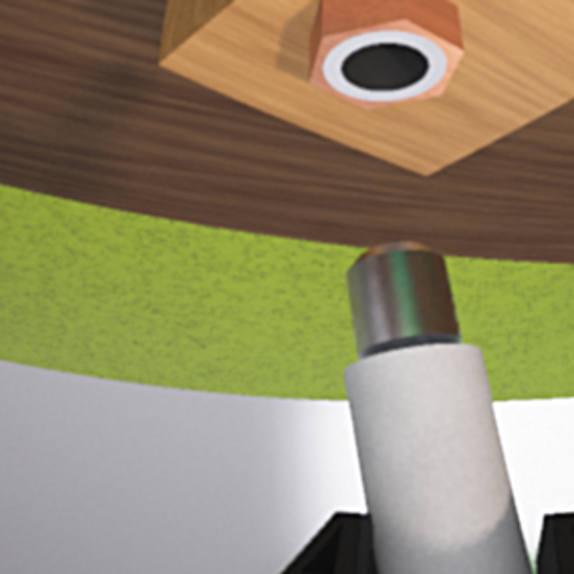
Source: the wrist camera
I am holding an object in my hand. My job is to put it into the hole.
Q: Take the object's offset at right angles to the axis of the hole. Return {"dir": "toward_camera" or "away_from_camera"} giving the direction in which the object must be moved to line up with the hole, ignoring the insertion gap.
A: {"dir": "away_from_camera"}
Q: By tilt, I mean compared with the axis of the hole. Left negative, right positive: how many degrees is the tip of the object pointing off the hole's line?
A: -4.9°
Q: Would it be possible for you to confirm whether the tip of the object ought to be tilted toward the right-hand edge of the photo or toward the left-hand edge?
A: It ought to be tilted toward the right-hand edge.
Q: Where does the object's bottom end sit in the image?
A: [393, 255]
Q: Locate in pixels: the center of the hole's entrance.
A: [385, 68]
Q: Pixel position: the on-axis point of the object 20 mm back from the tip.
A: [422, 412]
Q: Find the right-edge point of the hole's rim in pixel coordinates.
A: [429, 65]
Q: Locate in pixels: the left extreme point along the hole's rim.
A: [340, 70]
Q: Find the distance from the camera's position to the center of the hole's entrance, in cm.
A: 11.5 cm
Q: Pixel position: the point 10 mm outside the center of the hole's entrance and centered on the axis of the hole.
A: [389, 129]
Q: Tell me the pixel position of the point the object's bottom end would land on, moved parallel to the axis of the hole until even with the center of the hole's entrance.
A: [380, 63]
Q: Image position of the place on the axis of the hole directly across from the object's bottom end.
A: [399, 258]
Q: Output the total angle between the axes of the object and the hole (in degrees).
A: 4.9
